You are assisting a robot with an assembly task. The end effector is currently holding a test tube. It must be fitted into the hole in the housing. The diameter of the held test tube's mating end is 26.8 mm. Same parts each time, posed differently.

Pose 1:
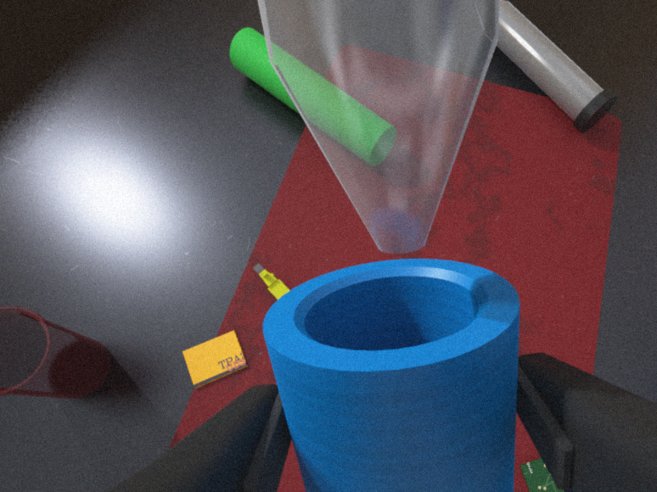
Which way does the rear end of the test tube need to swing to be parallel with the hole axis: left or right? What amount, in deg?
0°
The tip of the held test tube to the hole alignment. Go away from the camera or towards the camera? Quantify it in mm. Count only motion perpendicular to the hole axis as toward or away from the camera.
away, 1.3 mm
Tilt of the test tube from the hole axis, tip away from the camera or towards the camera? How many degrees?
away, 1°

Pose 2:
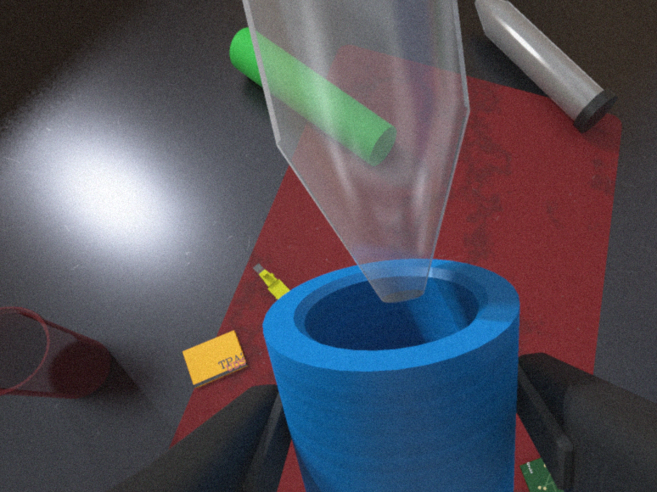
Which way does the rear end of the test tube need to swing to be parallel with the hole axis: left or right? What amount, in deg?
right, 4°
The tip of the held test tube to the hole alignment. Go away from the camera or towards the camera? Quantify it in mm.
away, 0.7 mm
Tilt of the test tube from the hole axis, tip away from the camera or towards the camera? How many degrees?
towards, 10°
